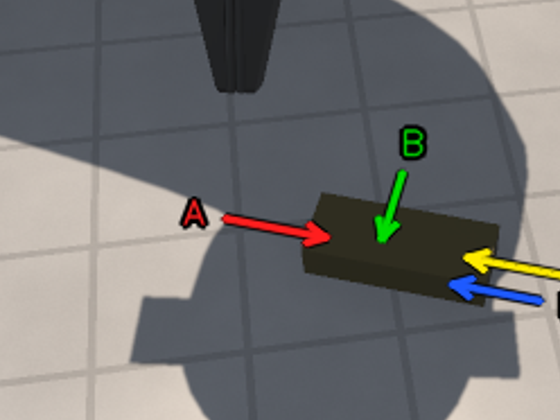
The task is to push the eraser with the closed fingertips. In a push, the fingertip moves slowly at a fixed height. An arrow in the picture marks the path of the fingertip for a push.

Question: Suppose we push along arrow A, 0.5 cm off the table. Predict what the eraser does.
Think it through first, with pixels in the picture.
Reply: The push goes from [226, 218] to [325, 237].
In the picture, it goes mostly right.
The center of mass is at [401, 248].
The push's line passes through the center of mass.
Pushing right, through the center of mass, slides it with almost no turn.
Answer: It slides along with almost no turn.
